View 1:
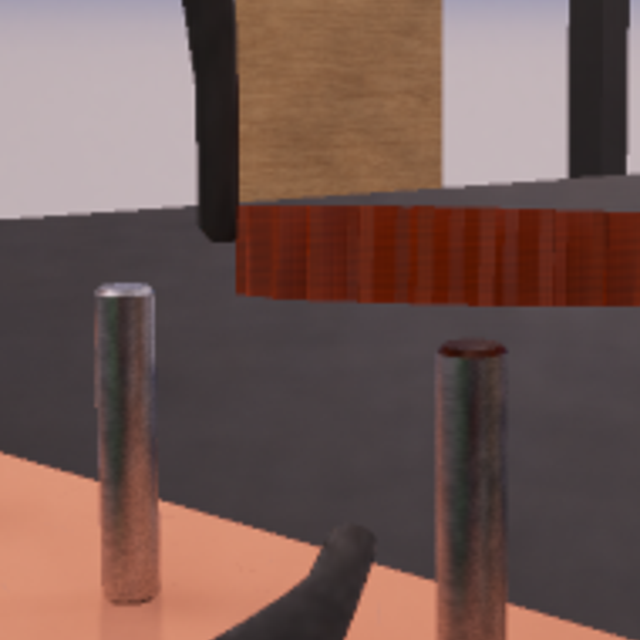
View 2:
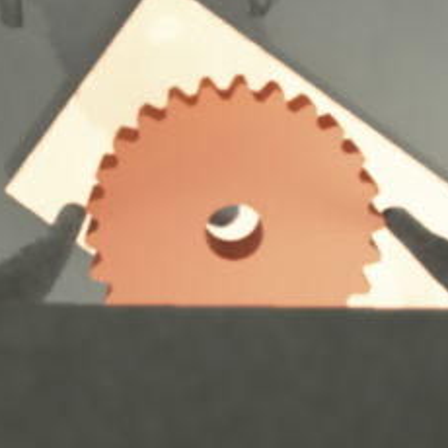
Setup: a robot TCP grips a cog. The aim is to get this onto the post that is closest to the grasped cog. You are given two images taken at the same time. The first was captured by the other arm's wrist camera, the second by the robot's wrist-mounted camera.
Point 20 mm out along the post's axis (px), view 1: [472, 181]

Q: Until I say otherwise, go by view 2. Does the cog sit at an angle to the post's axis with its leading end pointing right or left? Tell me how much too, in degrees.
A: 1 degree right
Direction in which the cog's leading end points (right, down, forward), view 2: [0.01, -0.14, 0.99]
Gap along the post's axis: 0.0059 m
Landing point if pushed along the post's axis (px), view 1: [458, 344]
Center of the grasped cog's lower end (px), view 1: [458, 297]
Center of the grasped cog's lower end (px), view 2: [230, 212]
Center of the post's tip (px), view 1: [472, 344]
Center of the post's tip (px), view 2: [220, 207]
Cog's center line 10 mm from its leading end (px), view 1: [460, 215]

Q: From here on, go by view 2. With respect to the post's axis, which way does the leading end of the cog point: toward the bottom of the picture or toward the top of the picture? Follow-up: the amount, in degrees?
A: 8 degrees up

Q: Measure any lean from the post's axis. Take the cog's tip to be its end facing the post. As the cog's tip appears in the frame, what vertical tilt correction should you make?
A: Tip tilted down
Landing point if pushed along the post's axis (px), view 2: [228, 206]
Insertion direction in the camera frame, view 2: [0.00, 0.00, 1.00]
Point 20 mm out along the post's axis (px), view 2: [226, 231]
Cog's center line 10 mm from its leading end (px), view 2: [234, 231]

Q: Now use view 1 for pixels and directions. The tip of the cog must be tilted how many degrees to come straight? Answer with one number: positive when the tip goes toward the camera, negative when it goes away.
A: -8°
